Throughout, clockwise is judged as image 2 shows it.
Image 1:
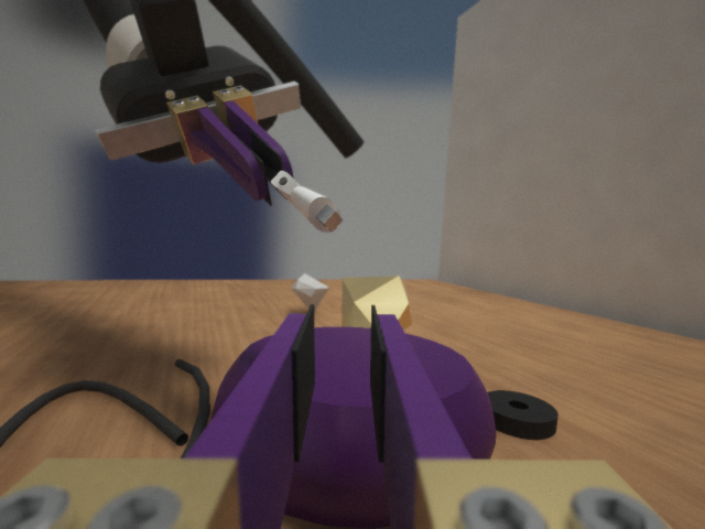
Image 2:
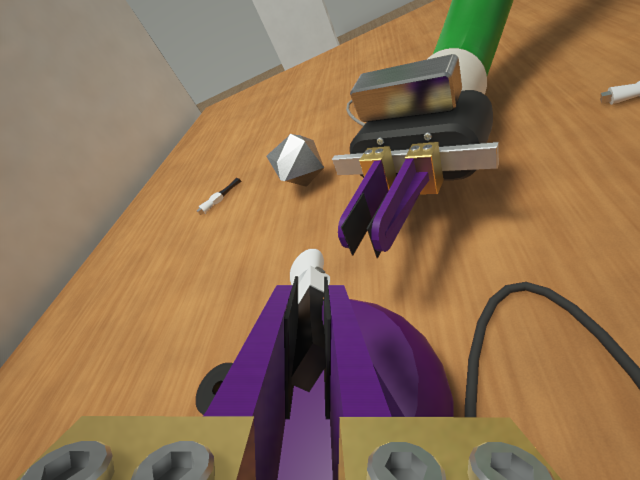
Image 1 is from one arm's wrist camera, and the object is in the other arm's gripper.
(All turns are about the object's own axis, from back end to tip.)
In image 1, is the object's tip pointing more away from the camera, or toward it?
Toward

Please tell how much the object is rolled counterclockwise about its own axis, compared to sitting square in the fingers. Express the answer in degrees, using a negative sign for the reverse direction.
-29

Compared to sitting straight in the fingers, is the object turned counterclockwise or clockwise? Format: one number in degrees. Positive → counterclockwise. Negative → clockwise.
-29
